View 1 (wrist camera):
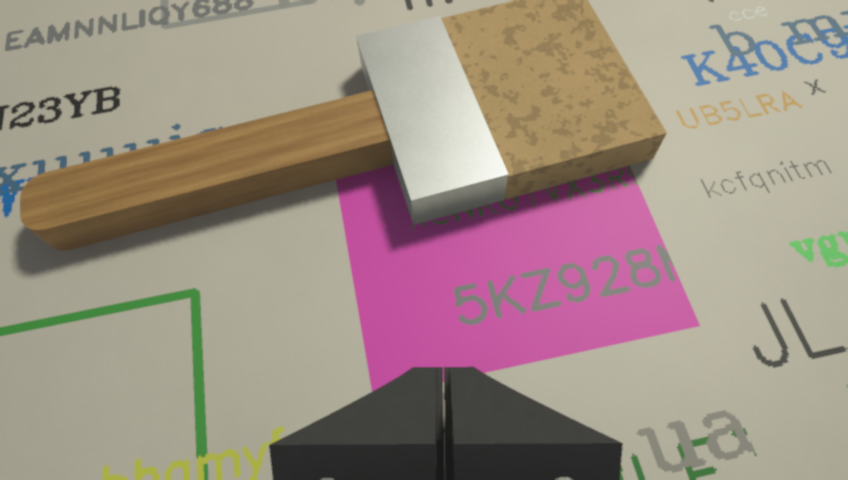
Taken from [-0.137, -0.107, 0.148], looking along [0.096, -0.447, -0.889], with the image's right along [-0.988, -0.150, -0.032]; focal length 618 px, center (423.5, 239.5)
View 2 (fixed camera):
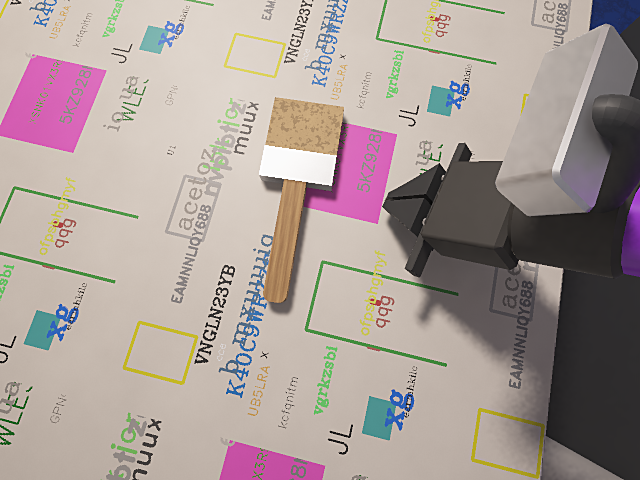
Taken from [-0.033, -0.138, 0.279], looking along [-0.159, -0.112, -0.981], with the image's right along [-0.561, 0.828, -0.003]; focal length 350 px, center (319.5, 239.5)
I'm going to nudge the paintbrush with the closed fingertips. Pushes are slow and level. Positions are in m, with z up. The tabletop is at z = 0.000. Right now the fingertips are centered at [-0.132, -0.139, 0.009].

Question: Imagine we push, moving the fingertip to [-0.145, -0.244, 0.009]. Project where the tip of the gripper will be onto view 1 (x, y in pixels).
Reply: [533, 50]

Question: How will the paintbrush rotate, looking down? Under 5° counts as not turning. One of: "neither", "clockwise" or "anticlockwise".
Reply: anticlockwise
